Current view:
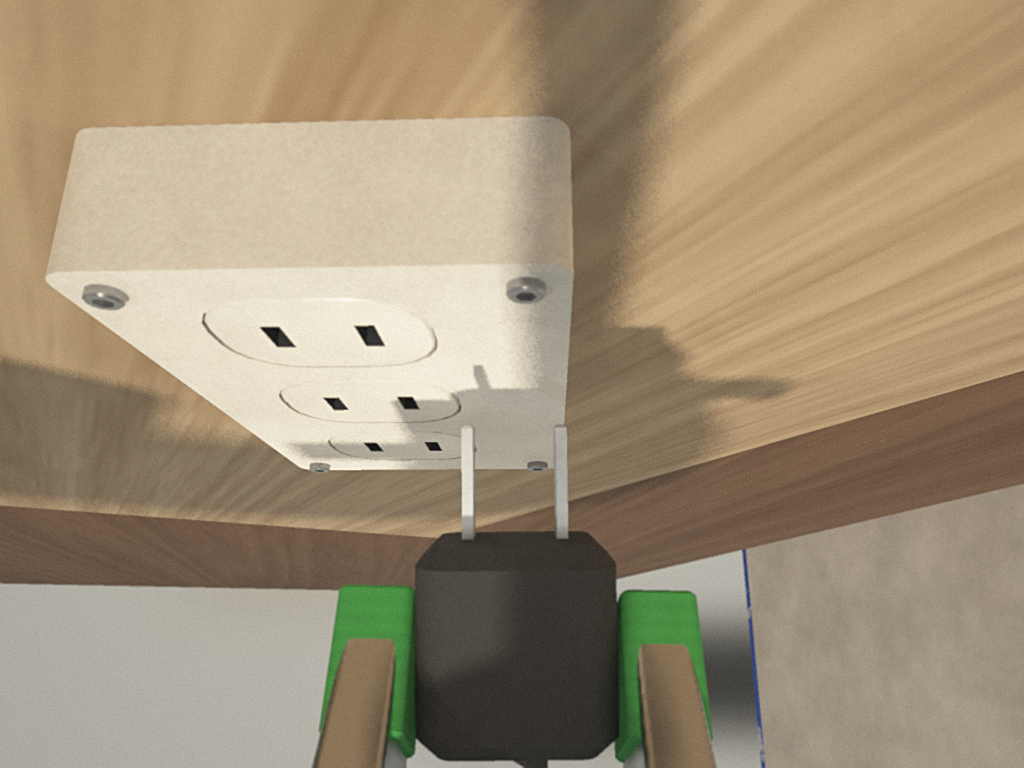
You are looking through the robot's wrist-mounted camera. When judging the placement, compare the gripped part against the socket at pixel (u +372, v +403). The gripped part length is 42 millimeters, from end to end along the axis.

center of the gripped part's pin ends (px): (514, 425)
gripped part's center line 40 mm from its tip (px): (517, 719)
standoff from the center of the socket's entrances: 11 mm
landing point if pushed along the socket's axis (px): (514, 352)
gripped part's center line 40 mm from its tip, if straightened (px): (512, 739)

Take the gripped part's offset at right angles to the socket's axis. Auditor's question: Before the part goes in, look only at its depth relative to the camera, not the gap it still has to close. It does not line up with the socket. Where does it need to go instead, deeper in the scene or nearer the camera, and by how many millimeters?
Deeper in the scene, 27 mm

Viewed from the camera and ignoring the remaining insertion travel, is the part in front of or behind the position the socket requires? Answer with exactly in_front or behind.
in_front

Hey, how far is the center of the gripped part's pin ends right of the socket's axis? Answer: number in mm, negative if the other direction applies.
22

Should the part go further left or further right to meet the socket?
left

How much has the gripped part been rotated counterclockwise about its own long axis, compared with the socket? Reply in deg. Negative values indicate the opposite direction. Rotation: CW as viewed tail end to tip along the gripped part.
-2

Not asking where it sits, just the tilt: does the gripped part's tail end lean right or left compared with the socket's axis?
right

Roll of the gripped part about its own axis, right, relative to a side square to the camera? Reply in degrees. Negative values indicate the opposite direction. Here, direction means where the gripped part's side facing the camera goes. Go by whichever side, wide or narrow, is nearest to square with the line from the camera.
0

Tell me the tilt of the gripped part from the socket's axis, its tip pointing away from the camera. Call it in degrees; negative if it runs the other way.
-15

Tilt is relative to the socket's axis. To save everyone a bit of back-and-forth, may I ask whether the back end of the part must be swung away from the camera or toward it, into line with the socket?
Toward
